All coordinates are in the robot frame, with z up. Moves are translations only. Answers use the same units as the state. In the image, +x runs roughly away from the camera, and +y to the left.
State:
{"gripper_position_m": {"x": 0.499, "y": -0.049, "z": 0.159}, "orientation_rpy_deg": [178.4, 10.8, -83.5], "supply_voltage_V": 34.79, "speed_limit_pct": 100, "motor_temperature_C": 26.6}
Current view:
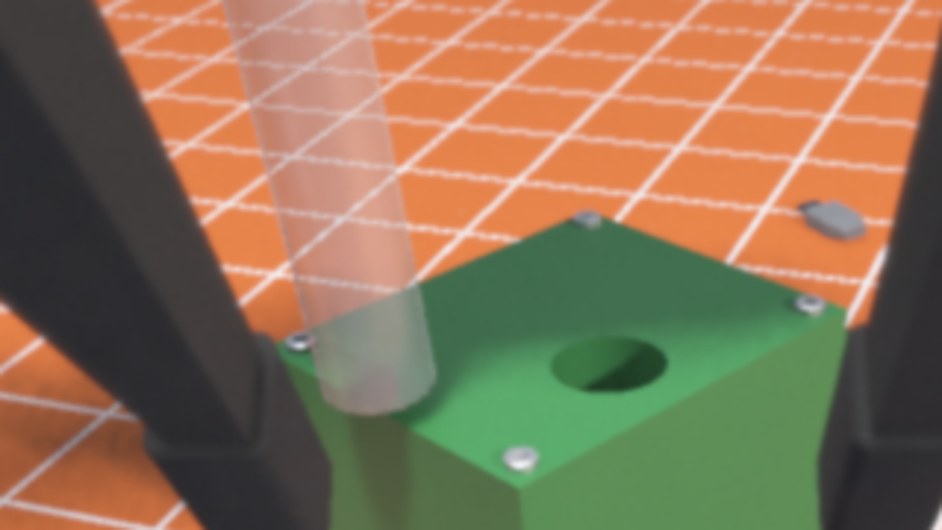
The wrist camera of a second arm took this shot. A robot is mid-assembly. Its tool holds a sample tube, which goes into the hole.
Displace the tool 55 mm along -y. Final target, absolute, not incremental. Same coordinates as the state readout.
{"x": 0.499, "y": -0.104, "z": 0.159}
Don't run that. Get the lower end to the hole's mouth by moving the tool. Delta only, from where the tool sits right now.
{"x": 0.016, "y": -0.042, "z": -0.004}
